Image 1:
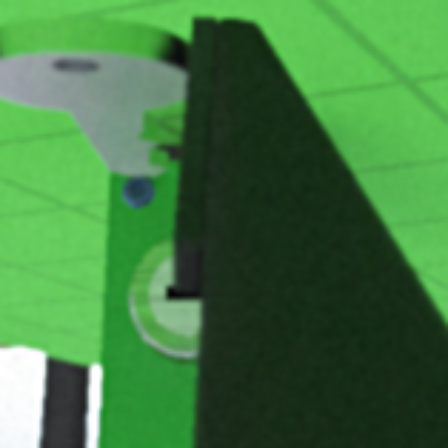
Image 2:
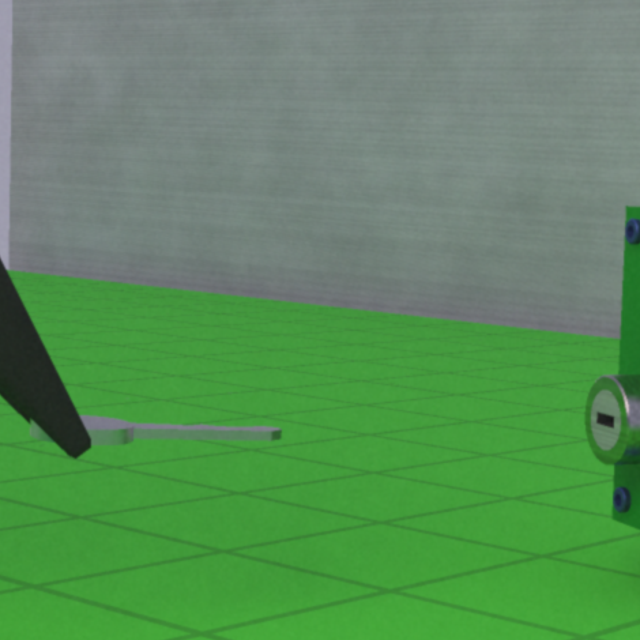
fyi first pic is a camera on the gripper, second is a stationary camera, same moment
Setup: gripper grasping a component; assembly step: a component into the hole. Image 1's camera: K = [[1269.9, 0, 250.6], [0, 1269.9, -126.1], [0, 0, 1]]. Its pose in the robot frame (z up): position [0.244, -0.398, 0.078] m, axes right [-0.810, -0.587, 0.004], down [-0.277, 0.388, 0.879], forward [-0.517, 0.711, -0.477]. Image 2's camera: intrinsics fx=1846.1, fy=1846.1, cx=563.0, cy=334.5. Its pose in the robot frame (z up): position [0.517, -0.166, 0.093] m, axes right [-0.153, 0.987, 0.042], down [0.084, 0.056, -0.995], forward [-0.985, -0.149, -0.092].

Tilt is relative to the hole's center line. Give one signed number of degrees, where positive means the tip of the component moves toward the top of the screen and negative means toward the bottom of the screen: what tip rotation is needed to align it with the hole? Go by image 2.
2.7
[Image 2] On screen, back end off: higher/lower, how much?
Higher, 2.7°
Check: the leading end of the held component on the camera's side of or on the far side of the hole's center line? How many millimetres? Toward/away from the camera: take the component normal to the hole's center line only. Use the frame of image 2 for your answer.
Camera's side, 1 mm
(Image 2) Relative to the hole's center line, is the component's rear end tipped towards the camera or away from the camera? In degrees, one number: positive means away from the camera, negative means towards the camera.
-2.5
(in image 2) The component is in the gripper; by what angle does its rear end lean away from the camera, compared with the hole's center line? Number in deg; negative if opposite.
-2.5
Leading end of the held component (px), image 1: x=144, y=167
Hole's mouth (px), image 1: x=188, y=293
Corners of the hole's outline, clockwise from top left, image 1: x=165, y=285, x=211, y=285, x=211, y=301, x=164, y=301
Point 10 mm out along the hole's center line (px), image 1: x=184, y=281
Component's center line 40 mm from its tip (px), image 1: x=85, y=64
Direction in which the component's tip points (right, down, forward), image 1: [0.05, 0.43, 0.90]
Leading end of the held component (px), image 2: x=279, y=433
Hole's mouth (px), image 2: x=605, y=420
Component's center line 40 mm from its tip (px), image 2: x=77, y=429
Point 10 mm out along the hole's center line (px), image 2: x=564, y=421
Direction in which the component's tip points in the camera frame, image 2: [0.86, 0.04, 0.50]
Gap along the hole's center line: 74 mm
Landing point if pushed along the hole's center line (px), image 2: x=607, y=422
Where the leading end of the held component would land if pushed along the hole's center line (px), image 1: x=183, y=290
